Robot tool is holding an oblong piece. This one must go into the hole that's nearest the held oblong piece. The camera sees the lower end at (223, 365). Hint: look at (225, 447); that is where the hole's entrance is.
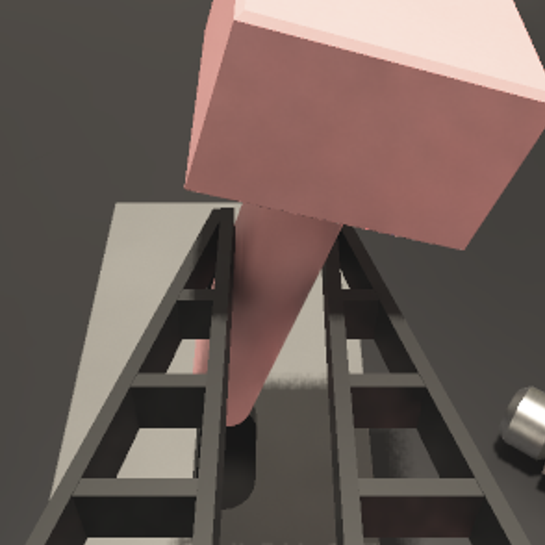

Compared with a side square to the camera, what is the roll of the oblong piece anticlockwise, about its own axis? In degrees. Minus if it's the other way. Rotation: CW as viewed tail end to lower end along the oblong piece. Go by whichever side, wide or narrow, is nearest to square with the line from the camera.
16
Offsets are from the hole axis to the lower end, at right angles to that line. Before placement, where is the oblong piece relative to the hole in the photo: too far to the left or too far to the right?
It's too far to the right.
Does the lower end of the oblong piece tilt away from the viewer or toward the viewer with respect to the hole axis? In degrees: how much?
Away, 2 deg
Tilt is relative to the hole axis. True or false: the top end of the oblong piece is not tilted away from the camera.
True
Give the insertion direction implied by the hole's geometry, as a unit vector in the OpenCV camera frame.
[0.00, 0.73, 0.68]
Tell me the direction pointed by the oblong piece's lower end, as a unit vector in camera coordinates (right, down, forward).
[-0.29, 0.70, 0.65]
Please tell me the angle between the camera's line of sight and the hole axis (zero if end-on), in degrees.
30 deg
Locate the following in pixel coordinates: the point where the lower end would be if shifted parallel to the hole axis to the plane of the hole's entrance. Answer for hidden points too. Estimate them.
(229, 444)
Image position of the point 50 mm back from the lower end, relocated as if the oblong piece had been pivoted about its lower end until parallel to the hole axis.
(209, 190)
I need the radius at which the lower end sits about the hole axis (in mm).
1.2 mm
